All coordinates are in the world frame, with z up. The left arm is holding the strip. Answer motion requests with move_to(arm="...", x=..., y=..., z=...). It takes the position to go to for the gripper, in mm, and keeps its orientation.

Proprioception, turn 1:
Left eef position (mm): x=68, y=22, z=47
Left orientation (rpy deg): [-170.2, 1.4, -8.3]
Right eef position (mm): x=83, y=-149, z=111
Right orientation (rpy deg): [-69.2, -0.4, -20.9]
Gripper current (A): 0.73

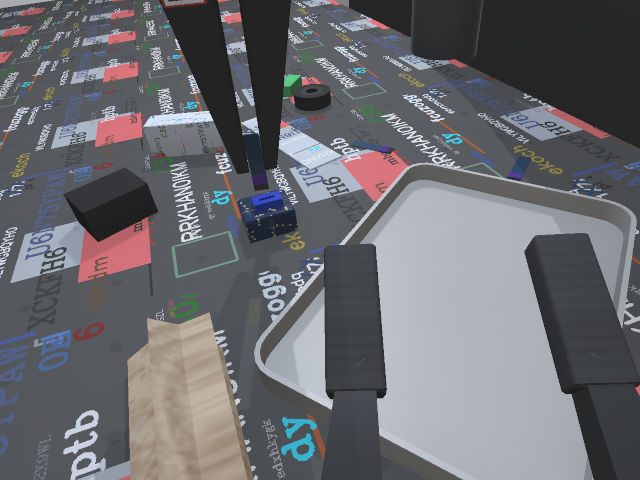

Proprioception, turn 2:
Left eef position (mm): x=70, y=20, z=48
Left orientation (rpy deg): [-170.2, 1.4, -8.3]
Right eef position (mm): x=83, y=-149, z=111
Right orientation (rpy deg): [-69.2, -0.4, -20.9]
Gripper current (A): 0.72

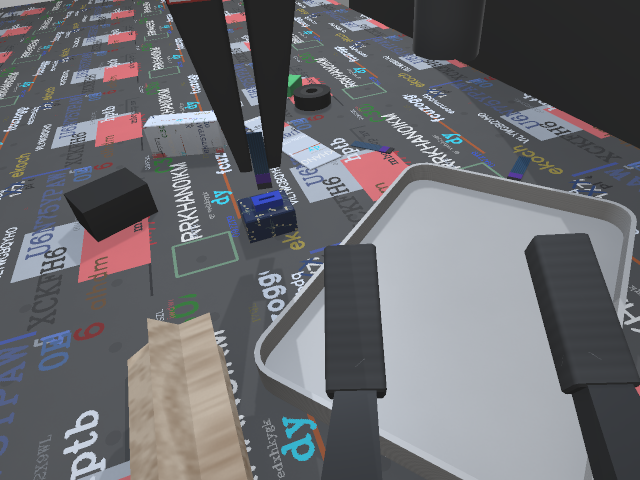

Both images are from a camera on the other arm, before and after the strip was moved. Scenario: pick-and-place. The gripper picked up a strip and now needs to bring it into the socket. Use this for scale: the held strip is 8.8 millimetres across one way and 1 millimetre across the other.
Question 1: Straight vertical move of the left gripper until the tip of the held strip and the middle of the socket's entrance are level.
move_to(arm="left", x=70, y=20, z=39)
